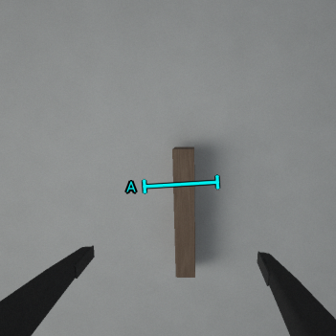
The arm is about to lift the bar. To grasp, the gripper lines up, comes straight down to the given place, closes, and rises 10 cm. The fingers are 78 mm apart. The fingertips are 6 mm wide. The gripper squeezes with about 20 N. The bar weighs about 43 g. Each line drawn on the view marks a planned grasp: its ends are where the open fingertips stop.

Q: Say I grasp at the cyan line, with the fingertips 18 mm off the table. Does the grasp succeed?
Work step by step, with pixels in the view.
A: Open fingertips: (144, 186) and (217, 182)
Way in: clear.
The fingers overlap it by 4 mm from their tips.
Width at the pads: 21 mm
Once gripped, the pads press on it head-on.
Weight: about 43 g
Center of mass: (184, 212), 35 mm horizontally from the middle of where it's gripped
The pads can hold that.
Answer: Yes
